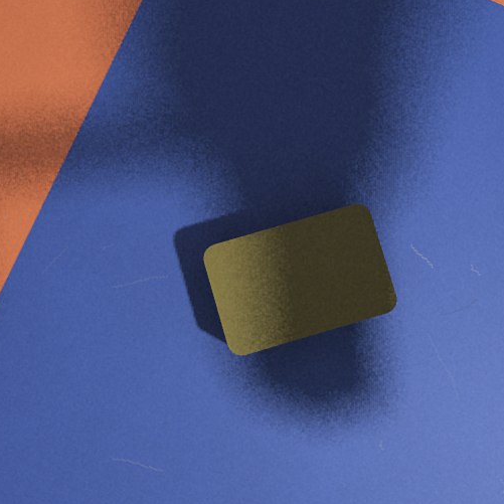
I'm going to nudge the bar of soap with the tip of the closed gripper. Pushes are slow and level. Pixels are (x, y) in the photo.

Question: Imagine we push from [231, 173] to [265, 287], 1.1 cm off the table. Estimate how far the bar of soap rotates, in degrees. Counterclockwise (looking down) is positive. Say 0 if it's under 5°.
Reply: 24
